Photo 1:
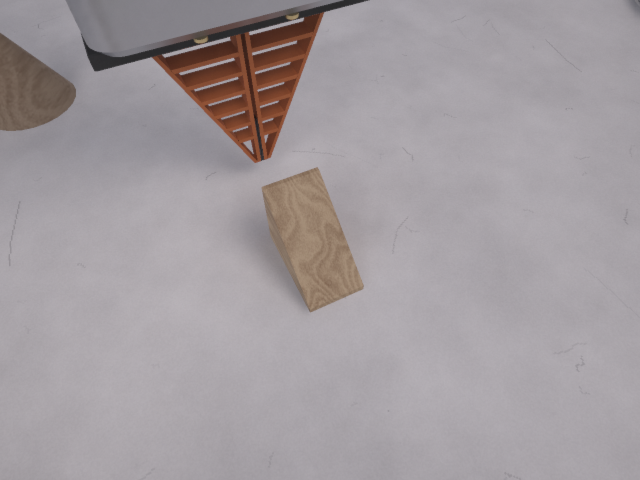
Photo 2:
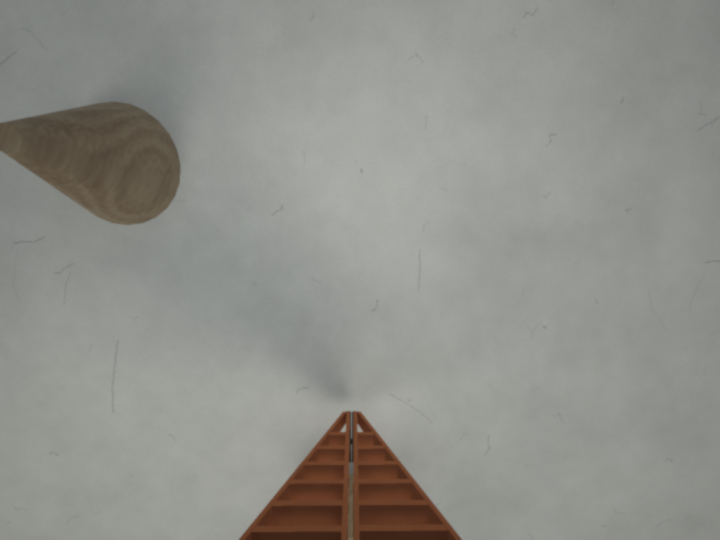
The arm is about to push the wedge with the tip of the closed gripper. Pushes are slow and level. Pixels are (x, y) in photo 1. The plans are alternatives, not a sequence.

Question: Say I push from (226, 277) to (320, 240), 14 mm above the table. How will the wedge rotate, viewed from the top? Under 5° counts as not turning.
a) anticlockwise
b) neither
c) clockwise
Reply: a

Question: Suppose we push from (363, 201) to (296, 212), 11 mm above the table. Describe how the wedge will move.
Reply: It slides, and turns counterclockwise by about 50° (seen from above).

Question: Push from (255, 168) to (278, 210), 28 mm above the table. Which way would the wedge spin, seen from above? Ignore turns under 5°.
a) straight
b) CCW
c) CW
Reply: b

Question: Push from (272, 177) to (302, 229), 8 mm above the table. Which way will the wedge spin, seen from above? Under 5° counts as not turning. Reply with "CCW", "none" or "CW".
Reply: none

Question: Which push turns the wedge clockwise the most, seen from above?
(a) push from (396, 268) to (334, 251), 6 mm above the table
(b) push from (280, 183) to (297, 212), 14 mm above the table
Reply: (a)

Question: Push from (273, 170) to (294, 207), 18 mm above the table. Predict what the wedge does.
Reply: It slides along with almost no turn.

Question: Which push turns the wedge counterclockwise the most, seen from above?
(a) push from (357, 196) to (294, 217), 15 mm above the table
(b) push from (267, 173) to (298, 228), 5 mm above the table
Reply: (a)
